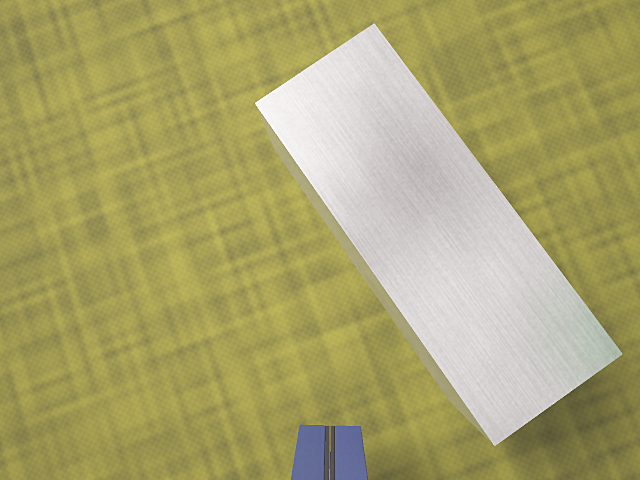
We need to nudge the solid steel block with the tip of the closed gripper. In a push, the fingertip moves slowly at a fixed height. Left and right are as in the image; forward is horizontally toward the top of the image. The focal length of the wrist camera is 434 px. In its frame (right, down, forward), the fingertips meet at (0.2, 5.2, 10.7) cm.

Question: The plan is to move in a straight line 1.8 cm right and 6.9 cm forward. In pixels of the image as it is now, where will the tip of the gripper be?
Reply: (399, 174)

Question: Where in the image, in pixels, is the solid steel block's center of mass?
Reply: (416, 232)

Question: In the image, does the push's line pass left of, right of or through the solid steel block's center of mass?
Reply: Left of it

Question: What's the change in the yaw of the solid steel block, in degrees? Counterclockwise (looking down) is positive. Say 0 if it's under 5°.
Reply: -18

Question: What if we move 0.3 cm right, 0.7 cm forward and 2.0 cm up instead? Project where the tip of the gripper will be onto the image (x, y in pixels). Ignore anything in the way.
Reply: (345, 453)

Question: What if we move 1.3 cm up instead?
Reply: (329, 474)

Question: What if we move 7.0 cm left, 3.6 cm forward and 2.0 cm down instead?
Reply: (101, 301)
